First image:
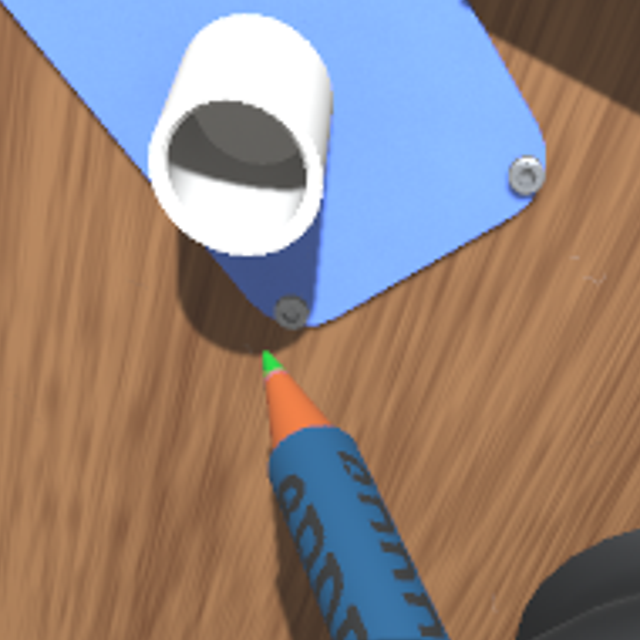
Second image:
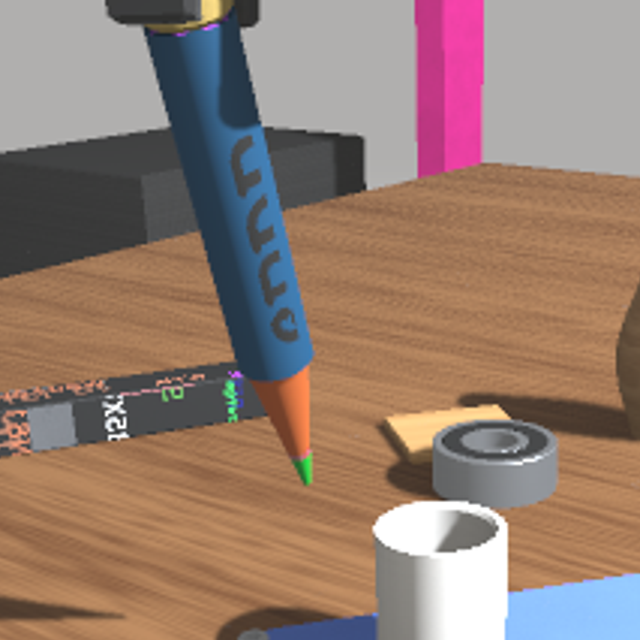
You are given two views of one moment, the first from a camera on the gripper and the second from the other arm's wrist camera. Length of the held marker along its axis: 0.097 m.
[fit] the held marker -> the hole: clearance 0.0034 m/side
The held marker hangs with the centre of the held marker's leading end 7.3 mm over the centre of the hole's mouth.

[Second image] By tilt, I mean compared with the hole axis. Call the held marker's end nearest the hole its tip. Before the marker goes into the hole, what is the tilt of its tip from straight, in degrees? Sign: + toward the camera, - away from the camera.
-17°

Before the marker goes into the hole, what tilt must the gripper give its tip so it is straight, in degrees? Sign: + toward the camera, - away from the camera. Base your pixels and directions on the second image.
+17°

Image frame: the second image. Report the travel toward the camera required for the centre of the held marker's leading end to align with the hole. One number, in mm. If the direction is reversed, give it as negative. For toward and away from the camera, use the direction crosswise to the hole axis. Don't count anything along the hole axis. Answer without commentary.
5.9

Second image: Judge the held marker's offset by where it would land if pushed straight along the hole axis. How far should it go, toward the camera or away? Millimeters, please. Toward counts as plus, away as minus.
+5.9 mm

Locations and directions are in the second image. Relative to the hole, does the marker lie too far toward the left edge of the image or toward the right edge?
It lies too far toward the left edge.

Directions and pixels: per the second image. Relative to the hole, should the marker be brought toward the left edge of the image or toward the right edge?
It should be brought toward the right edge.
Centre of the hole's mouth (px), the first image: [236, 176]
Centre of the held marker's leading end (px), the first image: [266, 354]
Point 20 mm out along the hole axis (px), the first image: [220, 241]
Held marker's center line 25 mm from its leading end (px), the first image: [307, 449]
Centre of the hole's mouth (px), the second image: [440, 527]
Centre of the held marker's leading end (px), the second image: [306, 483]
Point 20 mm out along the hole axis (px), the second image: [439, 426]
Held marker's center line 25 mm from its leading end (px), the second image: [279, 374]
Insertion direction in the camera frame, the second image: [0.01, 0.91, 0.41]
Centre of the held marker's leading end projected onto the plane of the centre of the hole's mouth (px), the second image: [308, 518]
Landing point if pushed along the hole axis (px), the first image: [270, 330]
